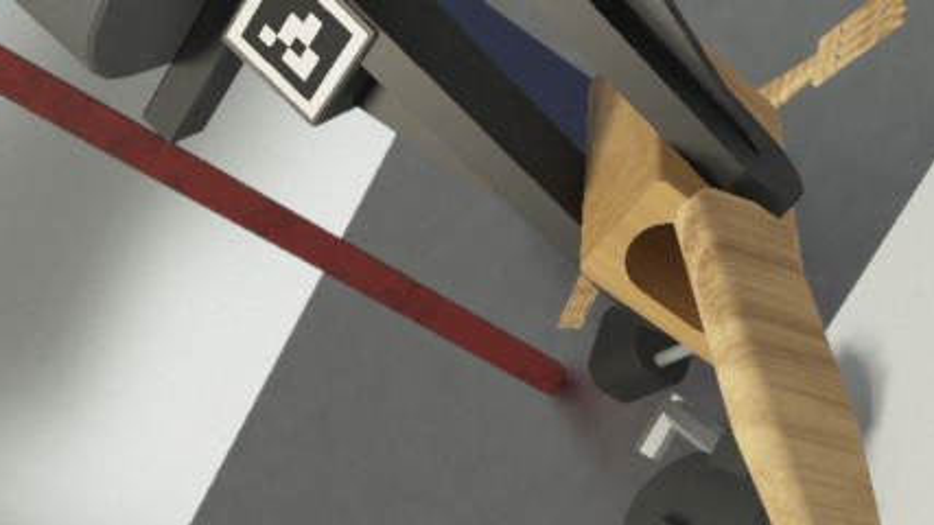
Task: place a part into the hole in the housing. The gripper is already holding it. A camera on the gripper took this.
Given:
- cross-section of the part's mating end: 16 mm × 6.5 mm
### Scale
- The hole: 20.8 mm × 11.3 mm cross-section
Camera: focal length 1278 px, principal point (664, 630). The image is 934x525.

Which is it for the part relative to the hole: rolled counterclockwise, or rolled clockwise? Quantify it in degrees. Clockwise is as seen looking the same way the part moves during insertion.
counterclockwise, 13 deg
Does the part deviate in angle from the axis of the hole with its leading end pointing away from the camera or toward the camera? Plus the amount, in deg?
toward, 9 deg
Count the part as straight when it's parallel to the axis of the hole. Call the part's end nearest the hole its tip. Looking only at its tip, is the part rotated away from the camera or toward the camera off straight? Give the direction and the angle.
Toward the camera, 9°
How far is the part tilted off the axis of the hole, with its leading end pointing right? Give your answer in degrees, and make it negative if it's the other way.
-9
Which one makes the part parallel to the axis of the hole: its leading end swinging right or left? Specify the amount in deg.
right, 9 deg
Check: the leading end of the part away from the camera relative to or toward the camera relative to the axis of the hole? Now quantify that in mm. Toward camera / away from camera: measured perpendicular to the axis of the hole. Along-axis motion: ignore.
toward, 11 mm
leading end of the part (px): (725, 207)
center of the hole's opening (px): (694, 282)
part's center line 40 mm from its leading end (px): (801, 443)
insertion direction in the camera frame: [-0.02, -0.75, 0.66]
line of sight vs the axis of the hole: 33 deg
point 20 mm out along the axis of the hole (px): (699, 374)
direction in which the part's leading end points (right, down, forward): [-0.18, -0.82, 0.54]
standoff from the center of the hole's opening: 1 mm
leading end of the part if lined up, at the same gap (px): (694, 287)
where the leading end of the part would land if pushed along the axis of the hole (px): (725, 202)
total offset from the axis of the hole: 12 mm
